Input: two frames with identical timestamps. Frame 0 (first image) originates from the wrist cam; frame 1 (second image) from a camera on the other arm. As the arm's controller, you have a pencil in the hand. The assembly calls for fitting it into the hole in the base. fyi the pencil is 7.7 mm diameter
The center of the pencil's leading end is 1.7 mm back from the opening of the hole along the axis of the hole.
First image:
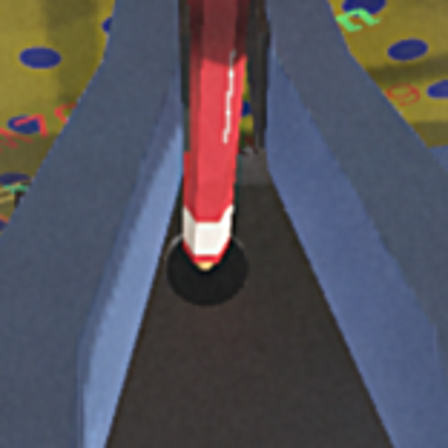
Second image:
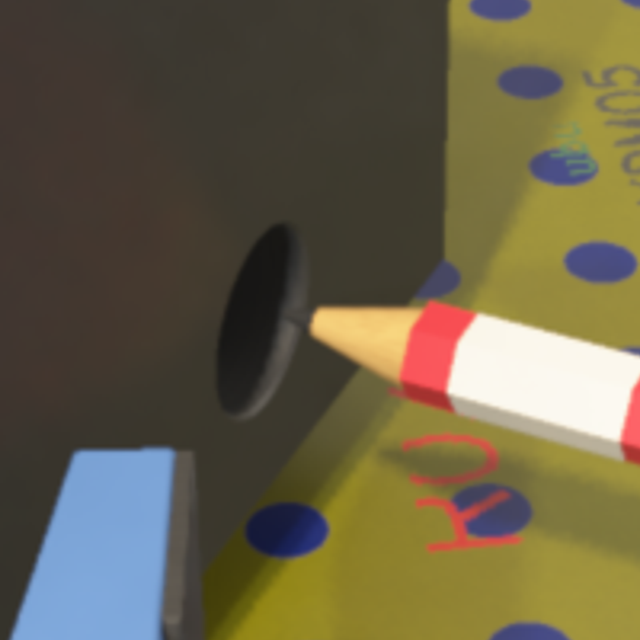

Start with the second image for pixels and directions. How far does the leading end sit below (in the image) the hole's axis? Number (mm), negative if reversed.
-1.0

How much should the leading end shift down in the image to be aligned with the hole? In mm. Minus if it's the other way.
1.0
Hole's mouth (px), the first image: (206, 266)
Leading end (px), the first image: (203, 268)
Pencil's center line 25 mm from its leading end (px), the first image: (207, 214)
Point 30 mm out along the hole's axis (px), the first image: (209, 200)
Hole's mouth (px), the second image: (263, 321)
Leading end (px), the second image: (285, 313)
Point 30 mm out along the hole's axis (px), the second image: (630, 422)
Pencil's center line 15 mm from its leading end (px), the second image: (464, 363)
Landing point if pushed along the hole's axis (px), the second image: (266, 308)
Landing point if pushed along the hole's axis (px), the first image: (203, 271)
